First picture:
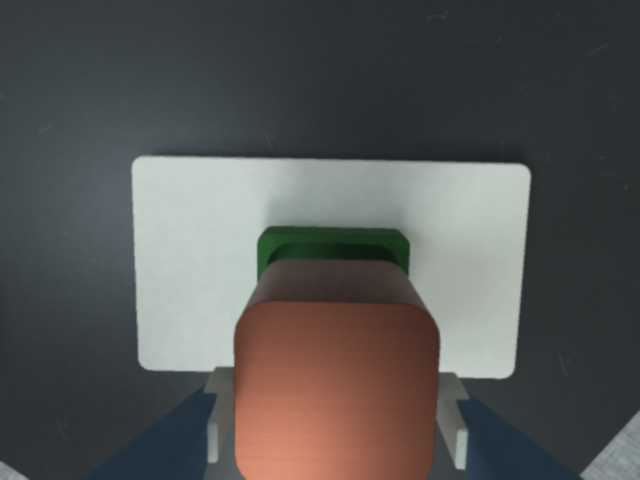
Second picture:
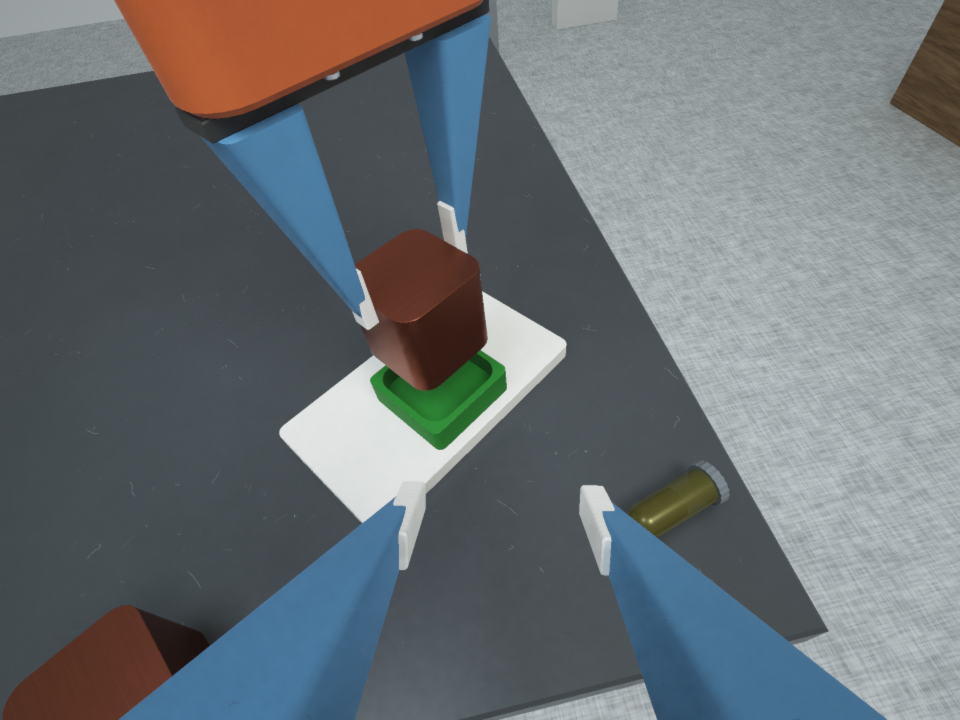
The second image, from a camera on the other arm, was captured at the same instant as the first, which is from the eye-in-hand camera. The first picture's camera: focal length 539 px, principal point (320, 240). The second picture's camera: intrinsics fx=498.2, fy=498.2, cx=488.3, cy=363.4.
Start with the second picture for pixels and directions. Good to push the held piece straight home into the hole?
Yes. It's lined up and straight, so slide it straight in.
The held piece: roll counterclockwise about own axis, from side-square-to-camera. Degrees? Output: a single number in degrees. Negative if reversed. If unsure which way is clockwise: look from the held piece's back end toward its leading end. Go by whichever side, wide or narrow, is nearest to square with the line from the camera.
+32
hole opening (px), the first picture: (332, 308)
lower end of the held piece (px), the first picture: (333, 332)
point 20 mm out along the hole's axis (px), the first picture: (332, 323)
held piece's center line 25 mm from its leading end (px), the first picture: (334, 359)
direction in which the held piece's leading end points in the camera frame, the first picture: [0.01, -0.17, 0.99]
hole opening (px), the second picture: (437, 373)
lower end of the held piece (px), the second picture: (429, 342)
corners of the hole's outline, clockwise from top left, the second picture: (375, 378), (438, 327), (499, 368), (435, 427)
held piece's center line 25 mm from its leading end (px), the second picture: (420, 311)
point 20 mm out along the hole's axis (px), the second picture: (431, 352)
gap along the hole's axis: 29.0 mm
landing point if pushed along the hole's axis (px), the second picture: (437, 373)
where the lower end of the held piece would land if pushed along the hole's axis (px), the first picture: (332, 308)
